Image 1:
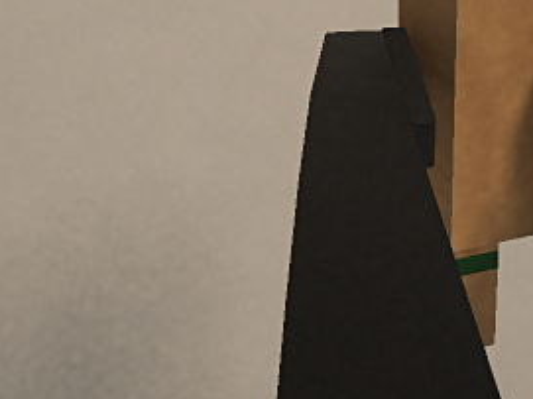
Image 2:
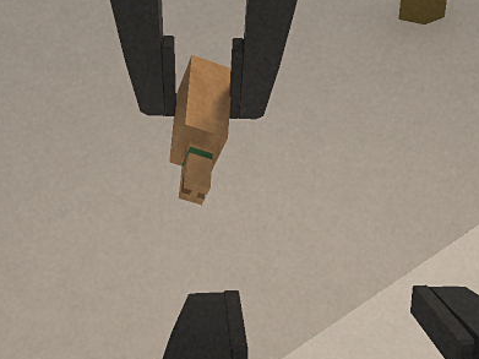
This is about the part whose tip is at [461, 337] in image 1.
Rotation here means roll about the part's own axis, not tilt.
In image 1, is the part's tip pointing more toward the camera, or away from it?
away

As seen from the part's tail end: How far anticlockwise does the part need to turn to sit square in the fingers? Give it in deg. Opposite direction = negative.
-19.1
